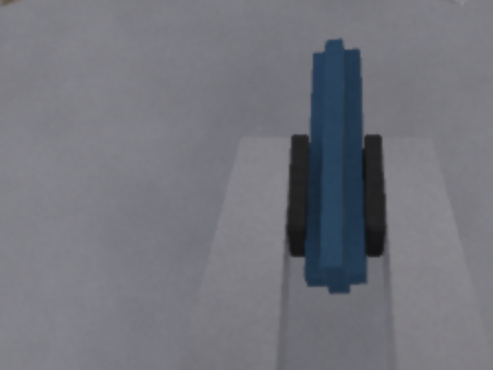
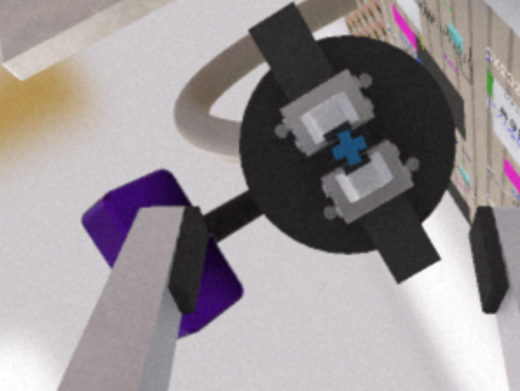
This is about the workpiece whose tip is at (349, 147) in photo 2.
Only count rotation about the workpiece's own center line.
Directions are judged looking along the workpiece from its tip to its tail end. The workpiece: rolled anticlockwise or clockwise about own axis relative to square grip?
clockwise
